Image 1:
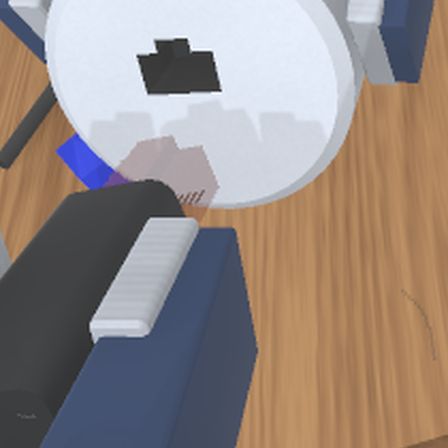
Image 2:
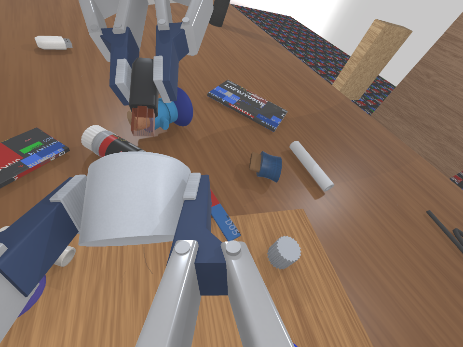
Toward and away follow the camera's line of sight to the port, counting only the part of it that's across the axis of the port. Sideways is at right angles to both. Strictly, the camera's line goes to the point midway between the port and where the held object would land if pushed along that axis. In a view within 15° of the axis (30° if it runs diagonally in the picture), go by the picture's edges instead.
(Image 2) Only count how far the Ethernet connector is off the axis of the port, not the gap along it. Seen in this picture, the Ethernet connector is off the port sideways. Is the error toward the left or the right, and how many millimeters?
Toward the left, 2.8 mm
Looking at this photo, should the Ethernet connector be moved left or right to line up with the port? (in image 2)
It should be moved right.
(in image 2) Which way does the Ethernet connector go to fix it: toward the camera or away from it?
Toward the camera, 5.8 mm.
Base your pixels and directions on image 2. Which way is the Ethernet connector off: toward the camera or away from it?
Away from the camera, 5.8 mm.
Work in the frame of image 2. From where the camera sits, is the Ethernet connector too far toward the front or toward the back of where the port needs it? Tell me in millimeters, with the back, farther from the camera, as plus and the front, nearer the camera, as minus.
+5.8 mm
